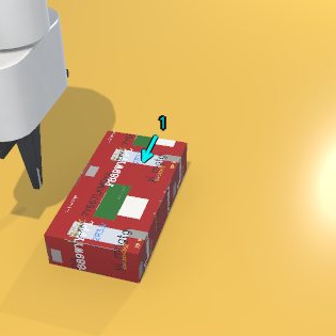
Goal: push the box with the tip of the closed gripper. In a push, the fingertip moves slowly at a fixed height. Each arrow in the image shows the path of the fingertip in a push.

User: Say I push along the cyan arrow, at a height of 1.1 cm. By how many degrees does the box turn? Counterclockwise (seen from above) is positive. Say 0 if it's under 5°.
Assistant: 0
